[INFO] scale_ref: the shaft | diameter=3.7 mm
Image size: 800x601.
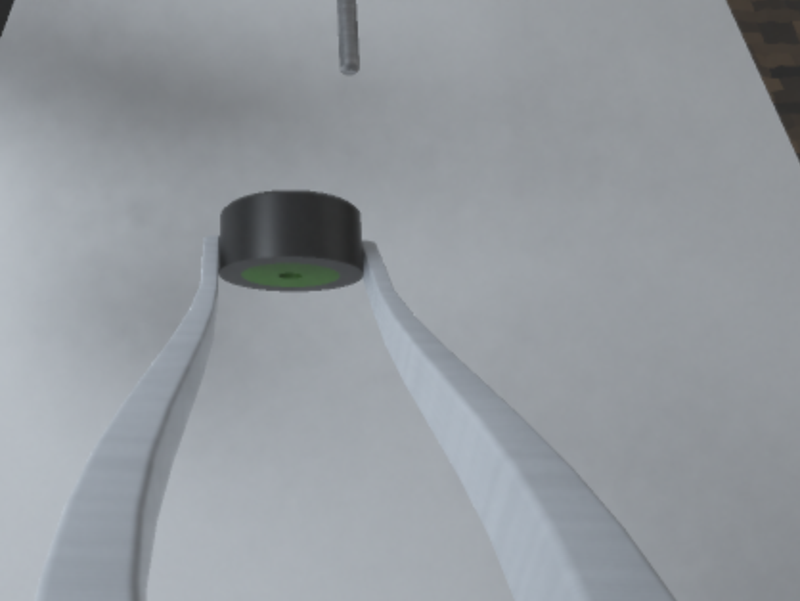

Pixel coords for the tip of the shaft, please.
(350, 73)

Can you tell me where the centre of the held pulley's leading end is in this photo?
(289, 213)

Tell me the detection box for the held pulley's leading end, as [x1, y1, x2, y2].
[221, 188, 360, 234]

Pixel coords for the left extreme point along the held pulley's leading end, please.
(221, 214)

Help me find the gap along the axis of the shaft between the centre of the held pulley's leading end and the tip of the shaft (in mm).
23 mm

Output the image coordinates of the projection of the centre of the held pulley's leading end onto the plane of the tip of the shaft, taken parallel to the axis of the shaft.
(288, 108)

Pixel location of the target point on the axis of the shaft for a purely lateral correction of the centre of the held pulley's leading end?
(355, 188)

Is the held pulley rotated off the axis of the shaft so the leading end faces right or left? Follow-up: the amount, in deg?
Right, 0.2°

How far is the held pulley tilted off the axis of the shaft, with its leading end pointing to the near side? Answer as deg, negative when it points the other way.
0.0

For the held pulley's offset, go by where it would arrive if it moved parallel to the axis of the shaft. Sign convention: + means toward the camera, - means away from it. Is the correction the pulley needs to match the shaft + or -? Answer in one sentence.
The correction is +.

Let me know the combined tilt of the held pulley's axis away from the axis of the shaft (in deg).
0.3°
